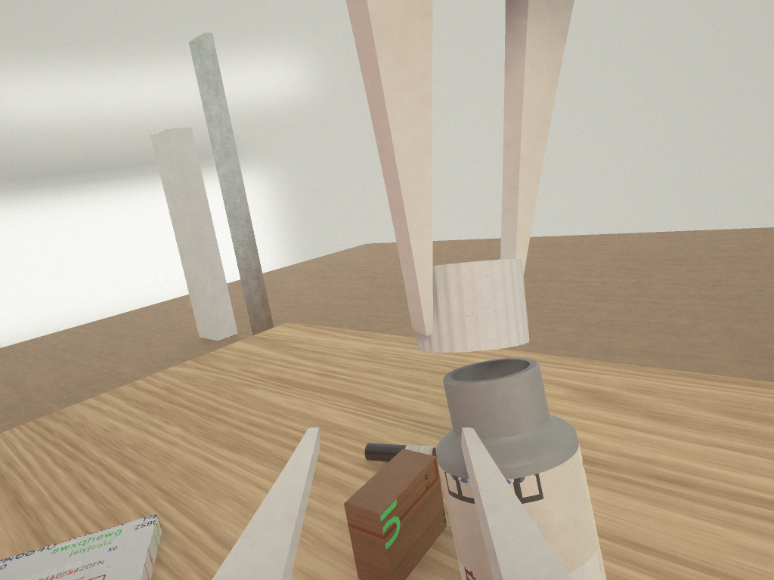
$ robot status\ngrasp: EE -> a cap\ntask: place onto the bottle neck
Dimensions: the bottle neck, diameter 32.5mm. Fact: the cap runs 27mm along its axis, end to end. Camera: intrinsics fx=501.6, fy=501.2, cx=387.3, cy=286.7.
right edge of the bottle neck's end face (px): [536, 361]
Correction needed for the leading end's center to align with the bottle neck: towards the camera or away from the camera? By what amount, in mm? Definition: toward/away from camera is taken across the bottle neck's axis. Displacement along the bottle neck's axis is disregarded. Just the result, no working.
towards, 2 mm
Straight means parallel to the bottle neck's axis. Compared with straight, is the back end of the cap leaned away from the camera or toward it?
Away from the camera
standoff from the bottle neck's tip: 9 mm
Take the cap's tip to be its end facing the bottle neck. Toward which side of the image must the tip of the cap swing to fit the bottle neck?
Right
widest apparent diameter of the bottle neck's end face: 93 px
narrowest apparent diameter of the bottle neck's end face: 20 px
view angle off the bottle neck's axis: 78°
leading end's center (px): [472, 344]
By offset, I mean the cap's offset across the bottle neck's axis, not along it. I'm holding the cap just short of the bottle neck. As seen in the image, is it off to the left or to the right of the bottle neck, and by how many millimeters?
To the left, 4 mm
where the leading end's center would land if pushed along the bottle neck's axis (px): [477, 370]
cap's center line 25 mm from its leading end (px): [465, 271]
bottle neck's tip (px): [489, 369]
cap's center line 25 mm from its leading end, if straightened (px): [458, 273]
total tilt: 7°
